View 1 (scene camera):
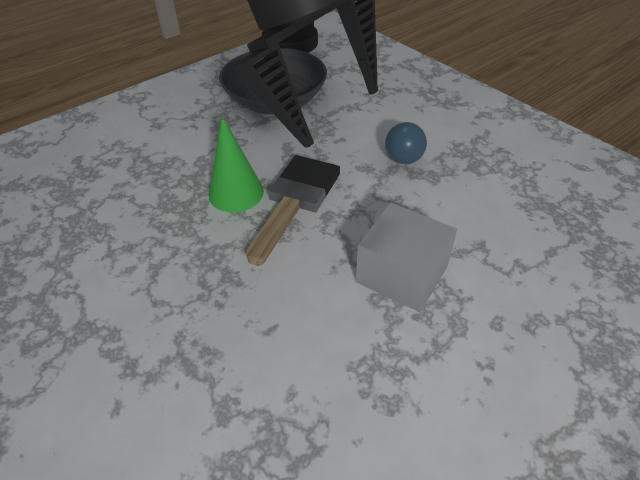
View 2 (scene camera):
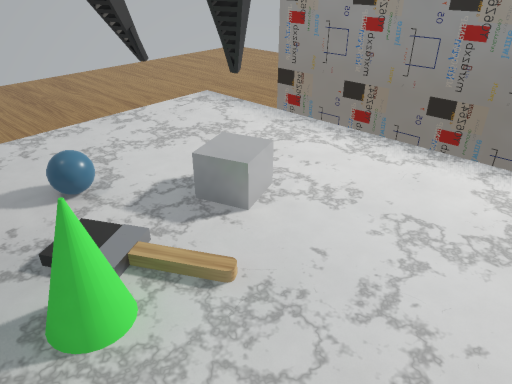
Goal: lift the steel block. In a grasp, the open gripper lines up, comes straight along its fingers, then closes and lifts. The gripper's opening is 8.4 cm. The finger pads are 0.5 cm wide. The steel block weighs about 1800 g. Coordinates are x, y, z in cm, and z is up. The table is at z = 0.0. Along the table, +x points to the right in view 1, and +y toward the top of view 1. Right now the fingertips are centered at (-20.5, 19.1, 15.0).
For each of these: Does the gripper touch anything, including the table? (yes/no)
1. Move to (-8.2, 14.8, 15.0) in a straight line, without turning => no
